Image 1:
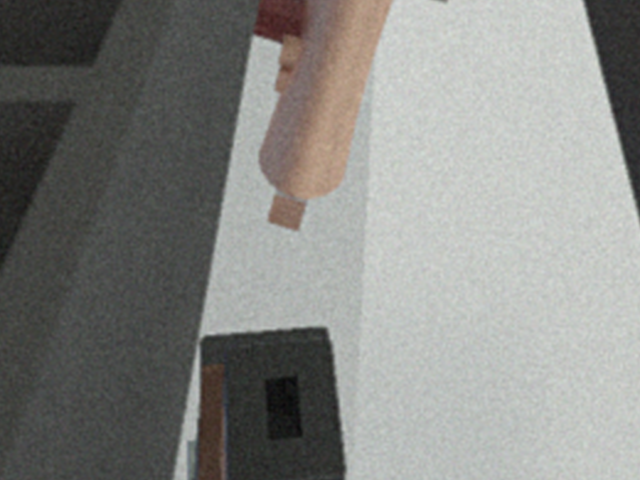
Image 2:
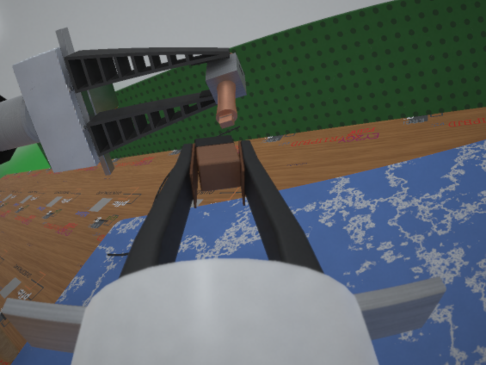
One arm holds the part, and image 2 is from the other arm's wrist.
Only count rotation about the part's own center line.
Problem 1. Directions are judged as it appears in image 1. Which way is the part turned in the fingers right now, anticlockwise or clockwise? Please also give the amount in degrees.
8° clockwise
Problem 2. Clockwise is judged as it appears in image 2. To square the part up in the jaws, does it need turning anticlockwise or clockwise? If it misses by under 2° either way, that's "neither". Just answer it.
Clockwise
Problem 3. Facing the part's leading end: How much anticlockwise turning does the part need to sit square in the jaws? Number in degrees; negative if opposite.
-8
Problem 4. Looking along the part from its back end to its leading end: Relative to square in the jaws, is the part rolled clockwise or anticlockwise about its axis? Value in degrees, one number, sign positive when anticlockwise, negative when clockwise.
-8
